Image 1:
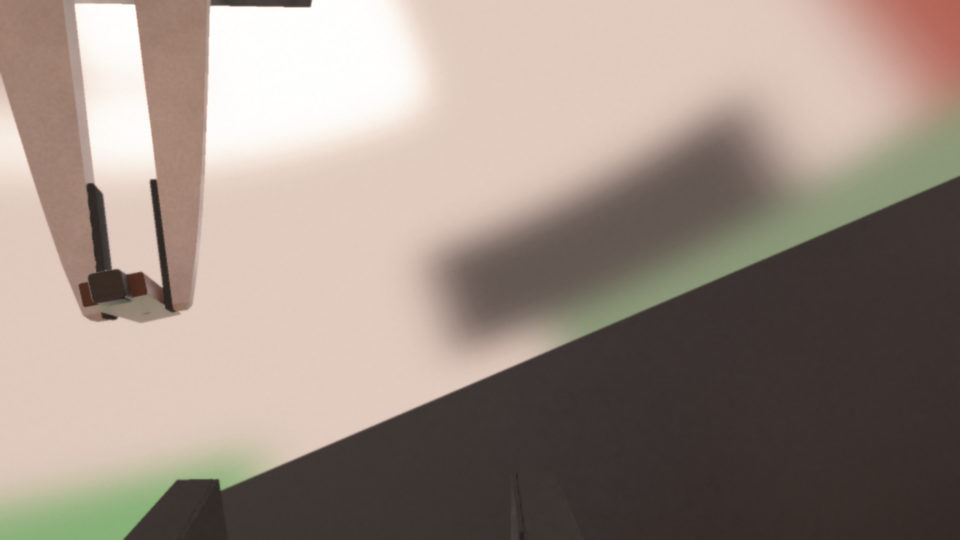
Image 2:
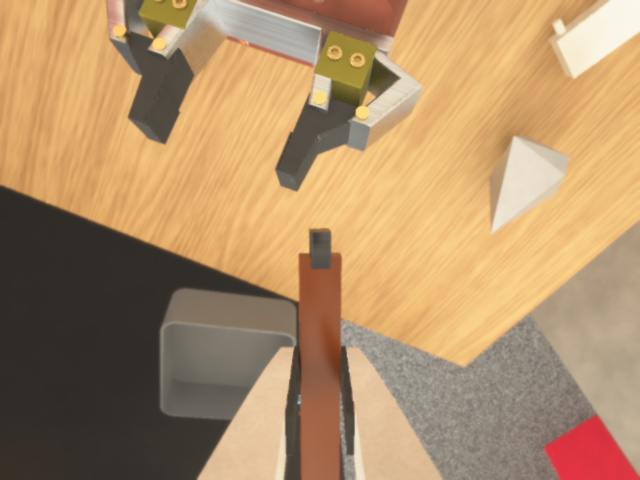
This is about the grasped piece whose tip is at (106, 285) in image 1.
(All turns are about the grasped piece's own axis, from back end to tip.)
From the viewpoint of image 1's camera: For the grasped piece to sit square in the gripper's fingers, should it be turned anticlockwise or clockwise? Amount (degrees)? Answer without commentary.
5° clockwise
